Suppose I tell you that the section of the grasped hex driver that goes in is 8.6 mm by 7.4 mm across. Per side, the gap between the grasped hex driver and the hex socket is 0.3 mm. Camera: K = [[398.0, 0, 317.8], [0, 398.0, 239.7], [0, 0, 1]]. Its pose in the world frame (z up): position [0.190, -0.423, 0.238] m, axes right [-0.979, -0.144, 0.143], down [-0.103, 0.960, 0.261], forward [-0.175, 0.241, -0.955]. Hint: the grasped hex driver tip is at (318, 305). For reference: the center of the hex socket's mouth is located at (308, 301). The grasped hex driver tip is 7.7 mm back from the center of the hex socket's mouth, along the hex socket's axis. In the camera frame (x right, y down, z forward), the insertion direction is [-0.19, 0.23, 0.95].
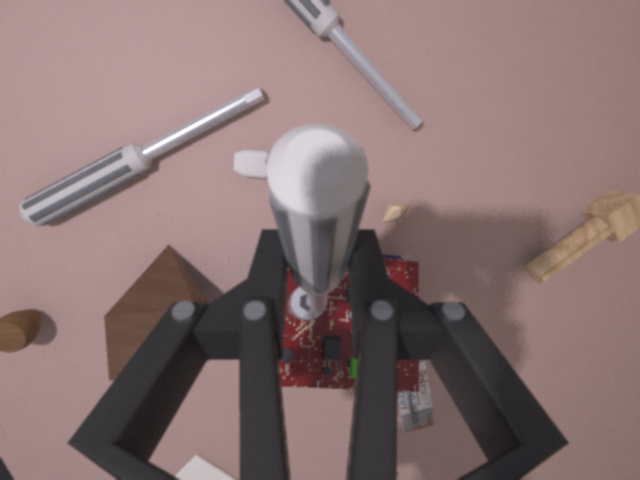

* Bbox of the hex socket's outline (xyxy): [300, 293, 316, 310]
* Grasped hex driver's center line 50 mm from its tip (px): (317, 286)
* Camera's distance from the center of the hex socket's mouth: 21.5 cm
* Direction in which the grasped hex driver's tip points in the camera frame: [0.00, 0.30, 0.95]
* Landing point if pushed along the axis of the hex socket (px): (315, 306)

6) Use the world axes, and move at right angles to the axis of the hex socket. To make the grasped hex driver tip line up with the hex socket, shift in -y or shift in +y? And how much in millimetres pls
-y, 1.9 mm

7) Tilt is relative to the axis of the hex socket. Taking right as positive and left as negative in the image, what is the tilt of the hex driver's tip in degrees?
11°

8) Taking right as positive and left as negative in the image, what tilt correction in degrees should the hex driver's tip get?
-11°

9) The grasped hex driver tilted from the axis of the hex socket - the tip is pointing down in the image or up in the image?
Down

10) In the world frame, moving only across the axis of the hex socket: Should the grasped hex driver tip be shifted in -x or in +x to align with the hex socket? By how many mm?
+x, 3.7 mm

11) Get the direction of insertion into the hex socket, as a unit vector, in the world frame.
[0.00, 0.48, -0.88]

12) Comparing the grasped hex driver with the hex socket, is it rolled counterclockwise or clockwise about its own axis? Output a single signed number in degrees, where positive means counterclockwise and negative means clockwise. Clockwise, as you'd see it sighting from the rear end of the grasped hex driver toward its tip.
3

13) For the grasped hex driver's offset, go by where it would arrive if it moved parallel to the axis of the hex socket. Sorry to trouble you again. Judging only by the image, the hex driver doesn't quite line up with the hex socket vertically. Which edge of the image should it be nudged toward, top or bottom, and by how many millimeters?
Top, 2.3 mm
